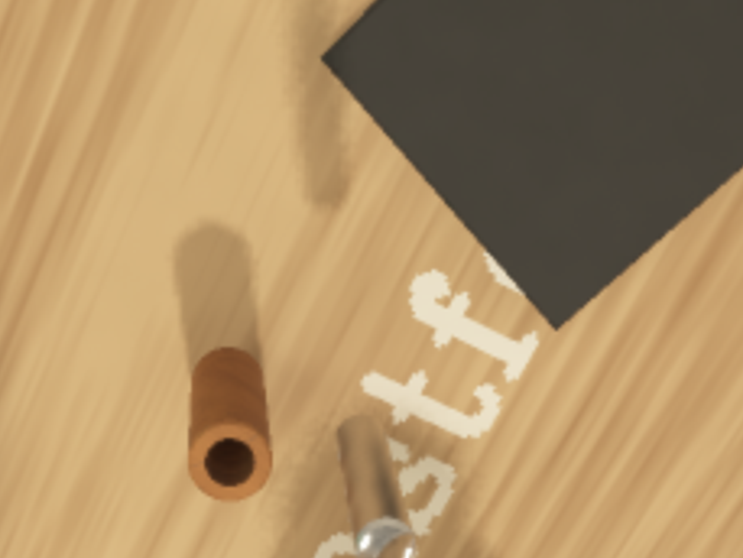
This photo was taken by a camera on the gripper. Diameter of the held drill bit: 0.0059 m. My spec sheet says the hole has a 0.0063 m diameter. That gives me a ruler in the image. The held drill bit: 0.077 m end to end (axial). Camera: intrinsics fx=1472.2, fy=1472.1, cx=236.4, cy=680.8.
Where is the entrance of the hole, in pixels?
(230, 462)
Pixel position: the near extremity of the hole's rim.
(226, 438)
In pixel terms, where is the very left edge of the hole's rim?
(204, 466)
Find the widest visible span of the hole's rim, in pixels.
51 px
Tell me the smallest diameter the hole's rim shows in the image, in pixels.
48 px
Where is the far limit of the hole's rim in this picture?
(234, 486)
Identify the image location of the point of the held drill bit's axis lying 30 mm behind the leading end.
(381, 531)
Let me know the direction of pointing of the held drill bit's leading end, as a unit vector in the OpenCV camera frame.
[0.00, -0.46, 0.89]
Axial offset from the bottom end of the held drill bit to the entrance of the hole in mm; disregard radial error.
6.9 mm
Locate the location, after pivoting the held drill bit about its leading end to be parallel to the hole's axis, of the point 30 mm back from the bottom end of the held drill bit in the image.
(386, 536)
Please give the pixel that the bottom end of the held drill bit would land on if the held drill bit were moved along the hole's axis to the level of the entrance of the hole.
(355, 418)
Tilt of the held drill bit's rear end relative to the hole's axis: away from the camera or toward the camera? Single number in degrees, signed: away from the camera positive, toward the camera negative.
-1.1
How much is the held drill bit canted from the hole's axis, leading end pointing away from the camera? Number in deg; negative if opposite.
1.1
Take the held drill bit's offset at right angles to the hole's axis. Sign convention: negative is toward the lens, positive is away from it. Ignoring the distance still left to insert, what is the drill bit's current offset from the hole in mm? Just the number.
-3.1
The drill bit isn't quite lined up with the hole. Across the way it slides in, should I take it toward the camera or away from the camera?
away
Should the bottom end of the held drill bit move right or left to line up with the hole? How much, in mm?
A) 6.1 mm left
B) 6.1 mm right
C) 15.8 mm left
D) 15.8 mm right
C
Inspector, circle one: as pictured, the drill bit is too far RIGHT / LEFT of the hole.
Right
